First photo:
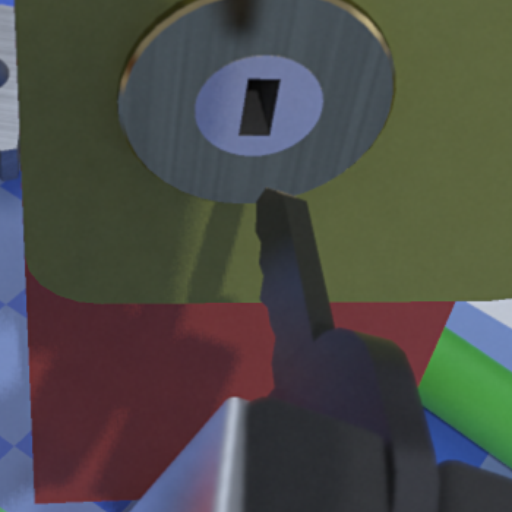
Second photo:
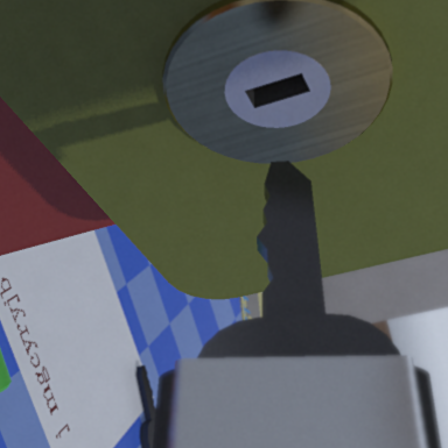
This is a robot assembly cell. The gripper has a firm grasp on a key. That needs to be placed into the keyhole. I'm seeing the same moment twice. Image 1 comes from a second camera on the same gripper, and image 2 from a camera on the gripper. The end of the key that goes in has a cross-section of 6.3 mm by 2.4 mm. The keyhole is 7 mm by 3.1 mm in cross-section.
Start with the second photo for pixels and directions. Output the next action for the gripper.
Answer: Turn the key 20.5 degrees counterclockwise, as seen from its back end. Then guide it straight in.
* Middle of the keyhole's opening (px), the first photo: [259, 107]
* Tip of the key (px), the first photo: [272, 198]
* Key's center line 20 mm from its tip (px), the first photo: [307, 377]
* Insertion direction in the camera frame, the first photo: [-0.13, -0.79, 0.59]
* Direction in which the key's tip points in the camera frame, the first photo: [-0.13, -0.77, 0.62]
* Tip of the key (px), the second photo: [279, 168]
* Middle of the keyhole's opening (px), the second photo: [277, 90]
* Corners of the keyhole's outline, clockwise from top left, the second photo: [244, 90], [301, 72], [310, 91], [254, 108]
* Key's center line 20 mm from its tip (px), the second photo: [293, 326]
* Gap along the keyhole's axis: 11.9 mm
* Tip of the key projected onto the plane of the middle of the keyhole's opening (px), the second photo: [276, 89]
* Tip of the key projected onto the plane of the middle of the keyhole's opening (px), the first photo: [256, 108]
